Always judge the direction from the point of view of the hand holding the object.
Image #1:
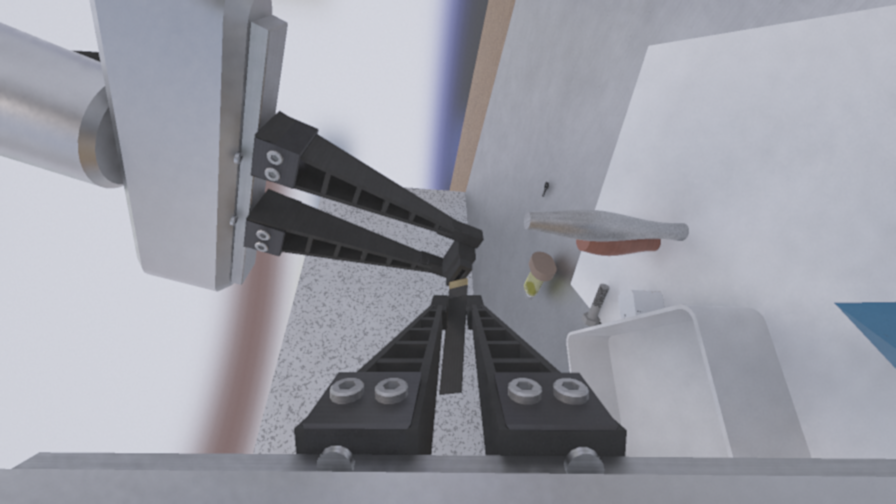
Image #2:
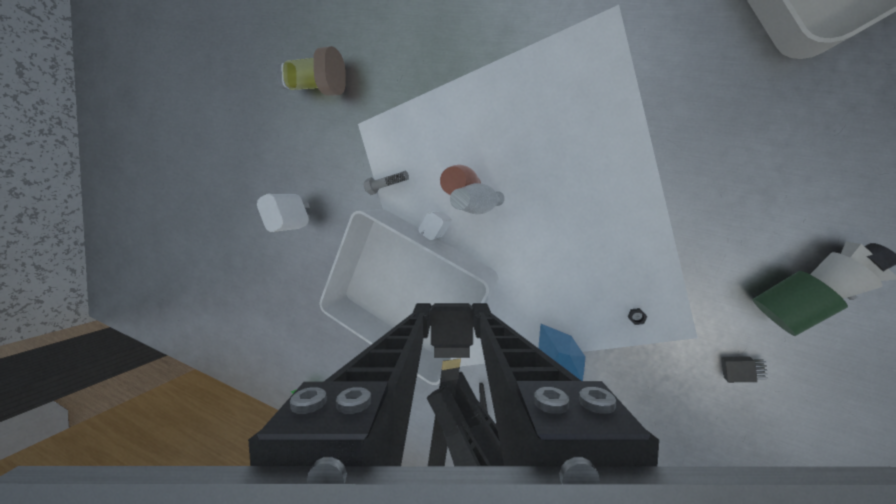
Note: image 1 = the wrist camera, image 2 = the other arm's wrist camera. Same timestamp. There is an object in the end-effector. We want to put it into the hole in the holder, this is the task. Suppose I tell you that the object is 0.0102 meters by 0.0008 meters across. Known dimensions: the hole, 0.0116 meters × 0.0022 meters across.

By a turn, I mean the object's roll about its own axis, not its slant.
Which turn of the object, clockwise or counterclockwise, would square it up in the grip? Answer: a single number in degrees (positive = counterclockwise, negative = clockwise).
-27.2
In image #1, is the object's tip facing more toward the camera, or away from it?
away
